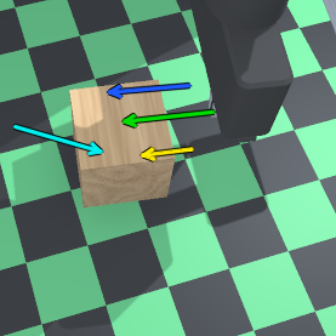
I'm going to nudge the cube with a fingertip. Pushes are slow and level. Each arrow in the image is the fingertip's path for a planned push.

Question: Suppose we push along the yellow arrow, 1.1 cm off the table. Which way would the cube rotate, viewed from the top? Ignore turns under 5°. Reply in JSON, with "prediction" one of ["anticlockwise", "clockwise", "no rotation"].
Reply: {"prediction": "no rotation"}
